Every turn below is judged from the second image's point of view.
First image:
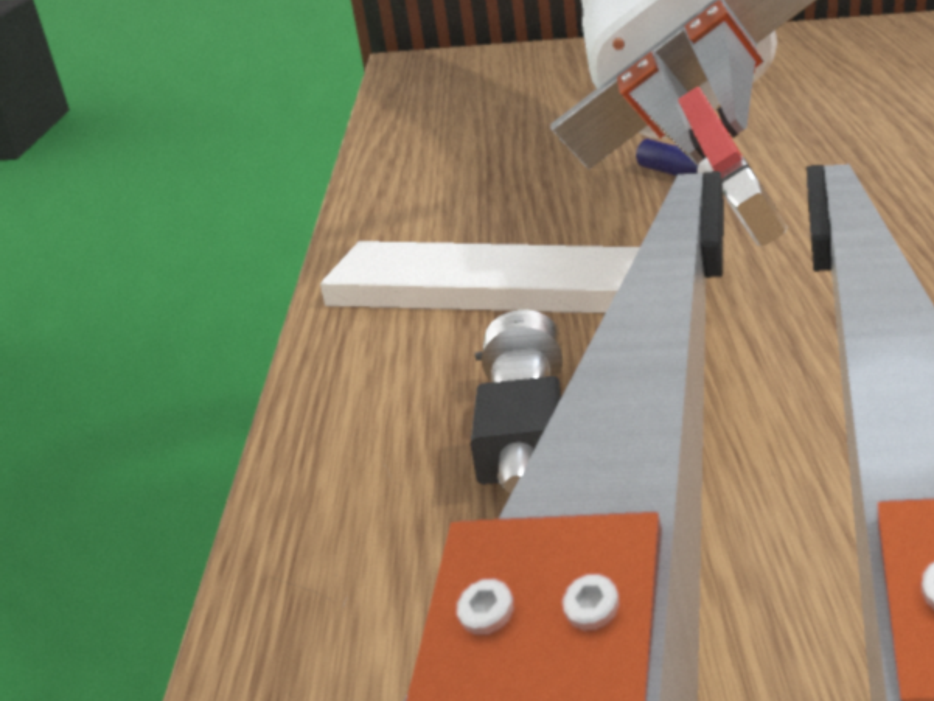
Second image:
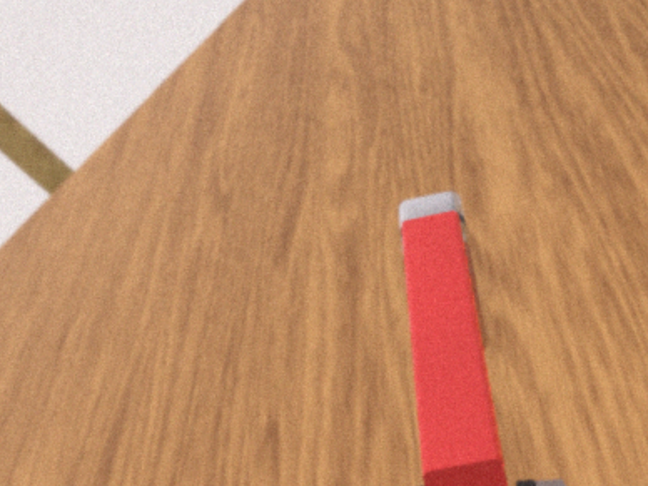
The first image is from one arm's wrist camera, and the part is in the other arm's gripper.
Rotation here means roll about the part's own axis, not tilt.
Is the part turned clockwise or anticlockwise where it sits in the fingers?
Anticlockwise
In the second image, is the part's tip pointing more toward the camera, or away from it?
Away
